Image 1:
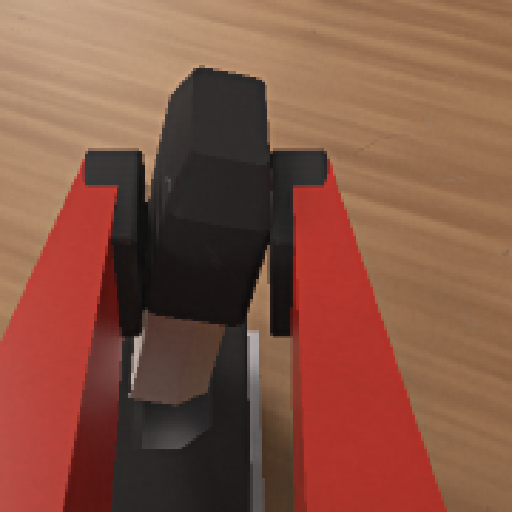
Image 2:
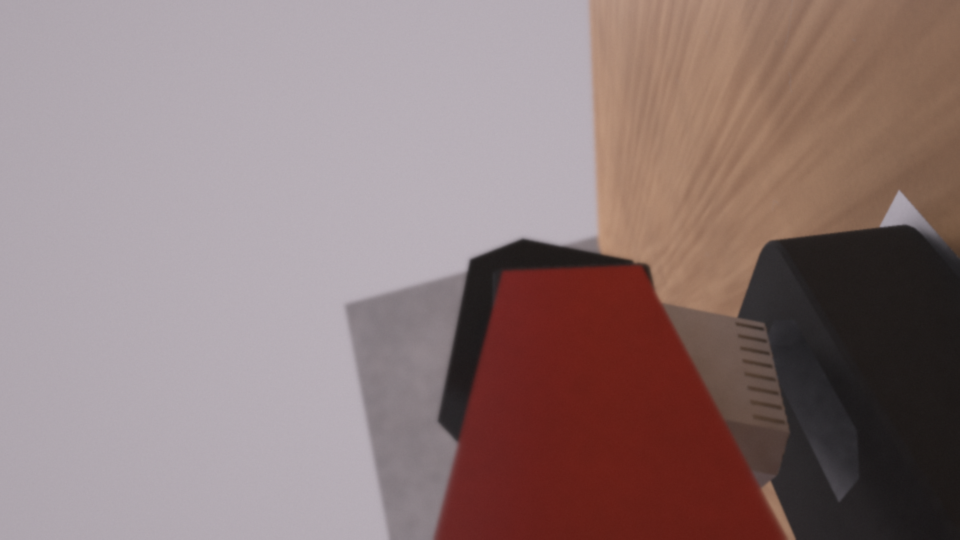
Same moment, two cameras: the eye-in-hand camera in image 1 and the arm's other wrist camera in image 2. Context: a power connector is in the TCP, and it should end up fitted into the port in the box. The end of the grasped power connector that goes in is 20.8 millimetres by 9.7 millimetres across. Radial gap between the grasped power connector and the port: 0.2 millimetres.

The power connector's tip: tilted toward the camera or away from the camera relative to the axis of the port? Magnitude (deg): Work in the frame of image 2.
6 deg away
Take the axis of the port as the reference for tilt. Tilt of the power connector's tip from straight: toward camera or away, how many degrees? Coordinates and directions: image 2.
Away, 6°
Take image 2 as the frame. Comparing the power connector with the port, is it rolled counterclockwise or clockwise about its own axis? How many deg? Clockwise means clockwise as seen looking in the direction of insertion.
1 deg clockwise
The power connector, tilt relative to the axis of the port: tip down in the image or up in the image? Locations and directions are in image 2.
down
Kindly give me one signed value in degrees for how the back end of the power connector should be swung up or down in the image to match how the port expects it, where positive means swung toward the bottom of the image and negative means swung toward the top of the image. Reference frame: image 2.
+17°
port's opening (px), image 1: [173, 379]
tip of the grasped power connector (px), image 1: [170, 349]
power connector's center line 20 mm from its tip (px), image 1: [200, 228]
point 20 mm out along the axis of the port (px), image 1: [165, 286]
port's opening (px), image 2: [809, 395]
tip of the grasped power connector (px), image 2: [757, 395]
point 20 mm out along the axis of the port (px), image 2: [640, 416]
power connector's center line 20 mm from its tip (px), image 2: [592, 363]
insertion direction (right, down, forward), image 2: [0.99, -0.12, 0.00]
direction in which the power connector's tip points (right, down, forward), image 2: [0.98, 0.19, 0.02]
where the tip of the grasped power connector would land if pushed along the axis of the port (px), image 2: [805, 390]
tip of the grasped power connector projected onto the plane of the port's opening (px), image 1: [172, 374]
